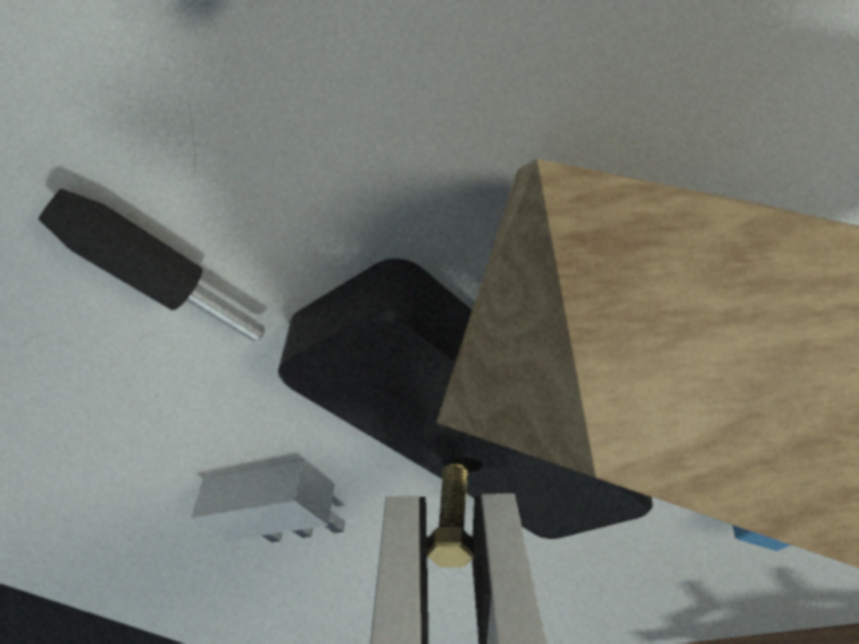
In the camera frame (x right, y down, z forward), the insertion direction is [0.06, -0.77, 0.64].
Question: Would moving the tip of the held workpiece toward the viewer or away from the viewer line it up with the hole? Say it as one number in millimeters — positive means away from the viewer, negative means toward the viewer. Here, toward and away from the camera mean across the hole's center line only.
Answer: -0.4
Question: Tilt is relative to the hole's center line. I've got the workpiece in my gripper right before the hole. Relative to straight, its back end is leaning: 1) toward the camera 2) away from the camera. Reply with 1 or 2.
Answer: 1
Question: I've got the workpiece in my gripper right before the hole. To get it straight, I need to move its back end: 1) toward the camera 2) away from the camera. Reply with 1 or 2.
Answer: 2
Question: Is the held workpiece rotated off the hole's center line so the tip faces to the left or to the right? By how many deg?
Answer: 1 degree right
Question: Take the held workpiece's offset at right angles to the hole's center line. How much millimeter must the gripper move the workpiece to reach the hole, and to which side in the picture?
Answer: 2.8 mm to the right
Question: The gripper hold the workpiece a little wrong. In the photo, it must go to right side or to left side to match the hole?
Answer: Right side
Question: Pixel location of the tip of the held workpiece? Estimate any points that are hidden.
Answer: (455, 471)
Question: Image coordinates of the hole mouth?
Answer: (467, 465)
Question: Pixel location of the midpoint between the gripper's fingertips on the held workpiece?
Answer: (449, 525)
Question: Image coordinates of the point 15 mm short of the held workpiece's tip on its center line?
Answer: (451, 526)
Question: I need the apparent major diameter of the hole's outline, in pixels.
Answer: 31
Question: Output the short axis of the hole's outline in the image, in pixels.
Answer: 15
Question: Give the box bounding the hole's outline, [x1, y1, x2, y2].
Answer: [451, 457, 482, 472]
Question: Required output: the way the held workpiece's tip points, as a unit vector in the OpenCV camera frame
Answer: [0.07, -0.65, 0.76]
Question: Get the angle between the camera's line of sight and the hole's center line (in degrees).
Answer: 62
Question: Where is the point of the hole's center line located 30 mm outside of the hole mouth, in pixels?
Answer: (463, 594)
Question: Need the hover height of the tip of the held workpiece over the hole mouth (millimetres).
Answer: 1.5
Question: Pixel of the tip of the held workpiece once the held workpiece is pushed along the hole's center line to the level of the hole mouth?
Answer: (455, 465)
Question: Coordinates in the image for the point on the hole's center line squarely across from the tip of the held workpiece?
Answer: (466, 470)
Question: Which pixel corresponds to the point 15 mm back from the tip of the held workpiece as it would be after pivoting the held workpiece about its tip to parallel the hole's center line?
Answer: (452, 532)
